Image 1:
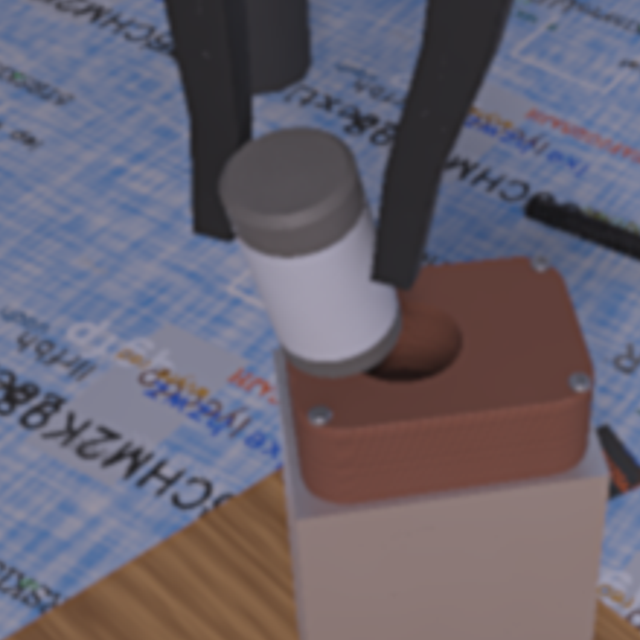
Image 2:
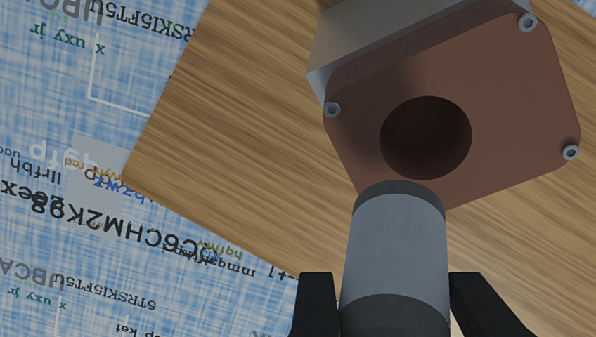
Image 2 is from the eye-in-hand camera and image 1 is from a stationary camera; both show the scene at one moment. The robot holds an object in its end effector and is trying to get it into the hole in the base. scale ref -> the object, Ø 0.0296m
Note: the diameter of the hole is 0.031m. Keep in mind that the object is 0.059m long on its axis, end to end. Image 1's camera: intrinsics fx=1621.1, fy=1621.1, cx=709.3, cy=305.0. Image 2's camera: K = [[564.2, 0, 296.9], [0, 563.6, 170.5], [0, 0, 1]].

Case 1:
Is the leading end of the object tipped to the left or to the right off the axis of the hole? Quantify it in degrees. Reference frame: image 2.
Right, 9 degrees

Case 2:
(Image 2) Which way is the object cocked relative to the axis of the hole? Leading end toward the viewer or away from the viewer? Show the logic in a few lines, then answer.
Leading end at [398, 211]
30 mm back along its center line: [394, 281]
If it were straight, that would be at [407, 265]
The difference has a component of 15.4 px away from the viewer
At about 2.93 px/mm, that's 15.4 / 2.93 = 5.3 mm
Its rear end leans asin(5.3 / 30) = 10° that way, so its leading end points toward the viewer
Final answer: Toward

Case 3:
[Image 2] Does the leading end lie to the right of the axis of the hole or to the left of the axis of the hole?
Left

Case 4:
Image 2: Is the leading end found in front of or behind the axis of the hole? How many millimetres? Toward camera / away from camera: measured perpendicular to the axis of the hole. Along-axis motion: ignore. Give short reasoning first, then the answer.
Image 2: leading end at [398, 211], hole at [425, 139]
Image 1: leading end at [342, 332], hole at [402, 340]
Let g be the gap along the axis, d the offset away from image 2's camera, and s the offset to the right in image 2
s ≈ -13.7 mm
In image 2 it looks 19.6 mm out along the axis: 0.41 g + 0.91 d + 0.08 s = 19.6
In image 1 it looks 2.4 mm out along the axis: 0.73 g - 0.69 d - 0.03 s = 2.4
Solving: g = 17.0 mm, d = 15.1 mm
Final answer: Behind, 15.1 mm

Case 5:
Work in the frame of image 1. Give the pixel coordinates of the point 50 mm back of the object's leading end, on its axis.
[295, 197]

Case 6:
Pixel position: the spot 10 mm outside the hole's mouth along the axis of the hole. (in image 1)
[401, 312]

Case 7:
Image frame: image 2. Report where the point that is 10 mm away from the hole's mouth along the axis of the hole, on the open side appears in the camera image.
[429, 151]

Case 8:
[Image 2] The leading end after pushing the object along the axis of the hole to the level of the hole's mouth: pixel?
[394, 186]

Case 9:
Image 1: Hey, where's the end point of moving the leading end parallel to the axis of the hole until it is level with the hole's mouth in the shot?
[345, 381]

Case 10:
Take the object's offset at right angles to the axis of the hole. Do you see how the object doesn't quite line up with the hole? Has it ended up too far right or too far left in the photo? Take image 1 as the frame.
It's ended up too far left.

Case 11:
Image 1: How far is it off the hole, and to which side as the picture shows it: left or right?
14.7 mm to the left
